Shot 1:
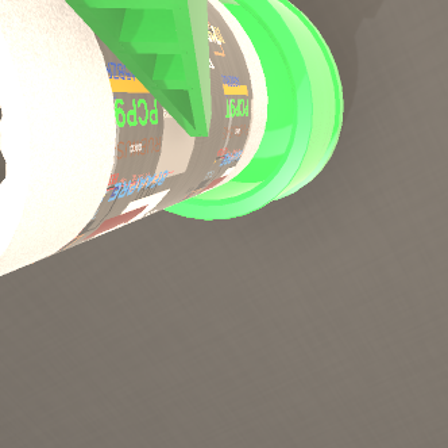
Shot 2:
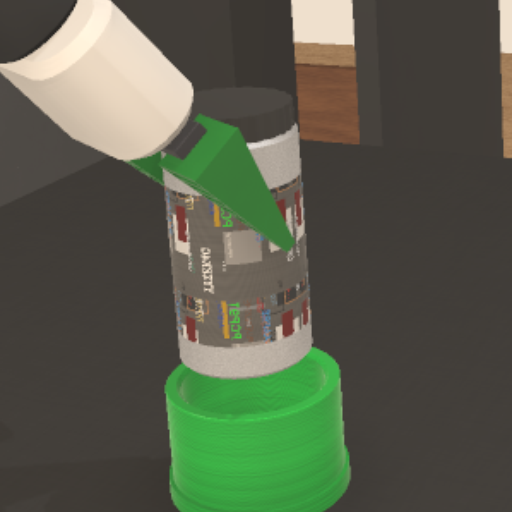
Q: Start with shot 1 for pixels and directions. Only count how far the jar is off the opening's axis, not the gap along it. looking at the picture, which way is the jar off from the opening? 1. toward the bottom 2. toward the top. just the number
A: 2
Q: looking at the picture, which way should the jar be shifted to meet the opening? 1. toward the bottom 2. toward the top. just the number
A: 1
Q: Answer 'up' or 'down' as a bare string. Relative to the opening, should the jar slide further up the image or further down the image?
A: down
